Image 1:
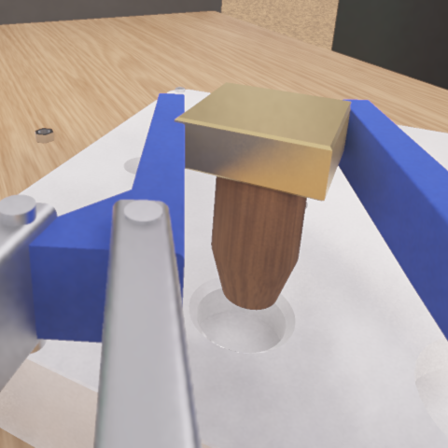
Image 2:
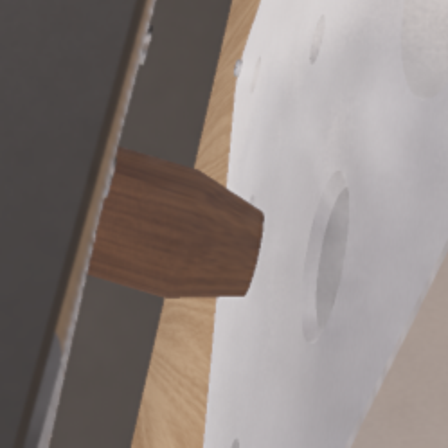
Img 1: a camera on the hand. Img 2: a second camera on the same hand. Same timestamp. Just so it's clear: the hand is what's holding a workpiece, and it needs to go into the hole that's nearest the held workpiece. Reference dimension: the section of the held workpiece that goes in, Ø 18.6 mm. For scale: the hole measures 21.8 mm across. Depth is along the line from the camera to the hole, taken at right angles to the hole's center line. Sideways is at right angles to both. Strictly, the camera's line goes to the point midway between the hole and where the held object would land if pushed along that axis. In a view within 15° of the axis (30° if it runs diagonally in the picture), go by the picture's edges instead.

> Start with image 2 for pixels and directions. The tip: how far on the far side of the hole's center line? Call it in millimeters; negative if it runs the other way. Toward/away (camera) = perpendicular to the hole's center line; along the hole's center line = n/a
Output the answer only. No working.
-6.6

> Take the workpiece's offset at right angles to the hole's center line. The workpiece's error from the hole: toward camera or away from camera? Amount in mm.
Toward camera, 6.6 mm.
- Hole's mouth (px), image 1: (241, 311)
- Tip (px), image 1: (249, 290)
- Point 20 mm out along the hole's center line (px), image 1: (248, 242)
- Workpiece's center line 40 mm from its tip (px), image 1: (267, 123)
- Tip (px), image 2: (253, 253)
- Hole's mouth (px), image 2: (324, 254)
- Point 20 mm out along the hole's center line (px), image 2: (203, 221)
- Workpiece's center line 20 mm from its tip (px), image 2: (127, 215)
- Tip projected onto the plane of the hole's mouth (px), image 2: (330, 274)
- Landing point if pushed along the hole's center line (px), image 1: (245, 333)
